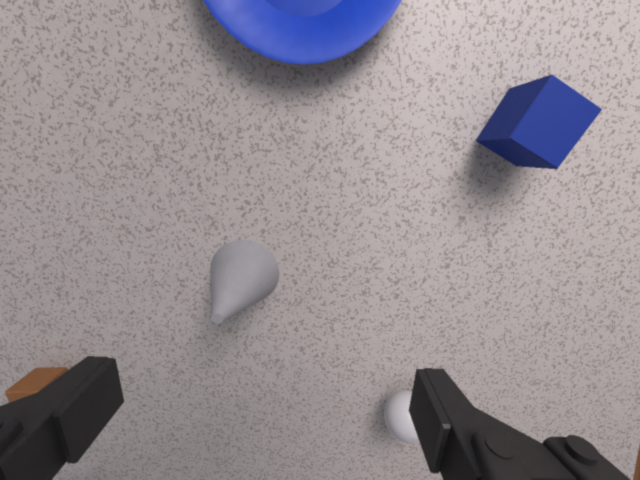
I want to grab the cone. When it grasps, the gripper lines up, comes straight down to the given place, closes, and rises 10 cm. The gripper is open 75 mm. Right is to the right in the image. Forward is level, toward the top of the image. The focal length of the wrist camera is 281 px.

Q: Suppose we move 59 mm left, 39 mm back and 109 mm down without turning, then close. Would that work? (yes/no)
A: yes

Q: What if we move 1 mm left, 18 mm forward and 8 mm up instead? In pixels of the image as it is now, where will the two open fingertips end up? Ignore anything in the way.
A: [72, 339] and [424, 351]

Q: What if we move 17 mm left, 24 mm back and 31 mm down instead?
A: [144, 368] and [337, 374]

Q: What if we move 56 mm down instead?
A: [204, 282] and [372, 289]

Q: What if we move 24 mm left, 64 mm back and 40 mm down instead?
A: [156, 424] and [319, 429]

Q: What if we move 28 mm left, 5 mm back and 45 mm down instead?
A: [127, 304] and [309, 312]
